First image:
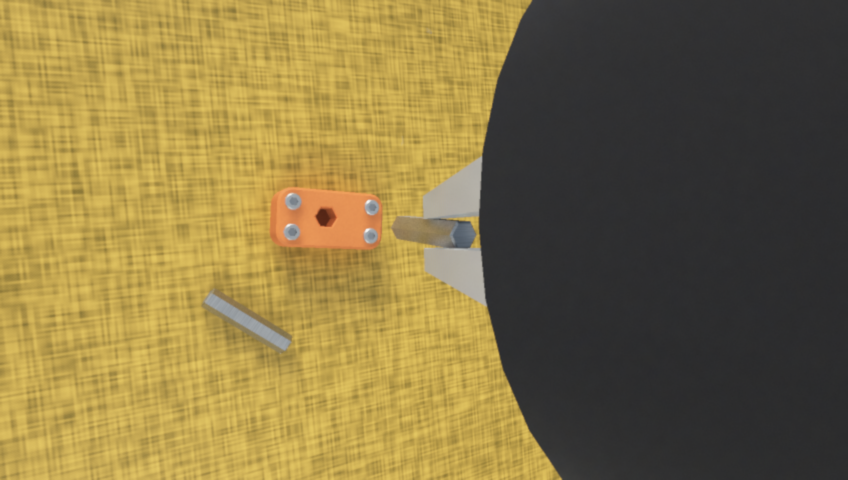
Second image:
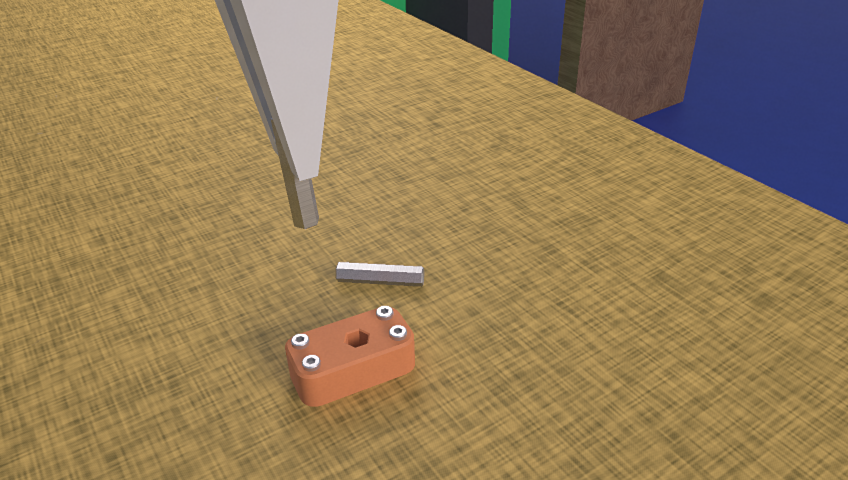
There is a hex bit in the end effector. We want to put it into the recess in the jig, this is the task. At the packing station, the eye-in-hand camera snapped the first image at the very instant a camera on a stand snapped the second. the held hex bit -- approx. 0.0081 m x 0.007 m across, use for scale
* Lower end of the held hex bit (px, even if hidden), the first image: (402, 227)
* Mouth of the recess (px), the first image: (326, 217)
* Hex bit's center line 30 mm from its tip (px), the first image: (453, 233)
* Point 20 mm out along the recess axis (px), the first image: (342, 214)
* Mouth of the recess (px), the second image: (356, 337)
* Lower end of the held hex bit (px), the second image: (307, 223)
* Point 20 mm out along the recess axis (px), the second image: (352, 292)
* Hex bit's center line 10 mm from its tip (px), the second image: (300, 194)
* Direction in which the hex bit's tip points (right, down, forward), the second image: [0.09, 0.84, 0.53]
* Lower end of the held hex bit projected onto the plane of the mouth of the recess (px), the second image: (323, 339)
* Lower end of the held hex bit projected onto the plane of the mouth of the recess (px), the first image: (352, 230)
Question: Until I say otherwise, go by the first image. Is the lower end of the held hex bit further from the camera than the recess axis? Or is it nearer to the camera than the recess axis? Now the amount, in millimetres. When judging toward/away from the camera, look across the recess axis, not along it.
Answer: Further, 9.6 mm
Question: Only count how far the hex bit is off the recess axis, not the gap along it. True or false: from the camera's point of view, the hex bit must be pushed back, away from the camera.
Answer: False
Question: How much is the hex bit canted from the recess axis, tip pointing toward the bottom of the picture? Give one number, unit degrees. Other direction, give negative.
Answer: -4.9
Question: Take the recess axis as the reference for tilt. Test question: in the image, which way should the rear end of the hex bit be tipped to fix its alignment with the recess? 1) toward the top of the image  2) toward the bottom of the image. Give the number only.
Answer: 1
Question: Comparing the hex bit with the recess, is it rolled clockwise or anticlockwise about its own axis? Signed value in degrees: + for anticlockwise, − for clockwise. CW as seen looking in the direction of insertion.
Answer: 3.7
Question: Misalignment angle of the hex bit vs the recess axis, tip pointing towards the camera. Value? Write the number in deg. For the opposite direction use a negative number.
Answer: 1.4
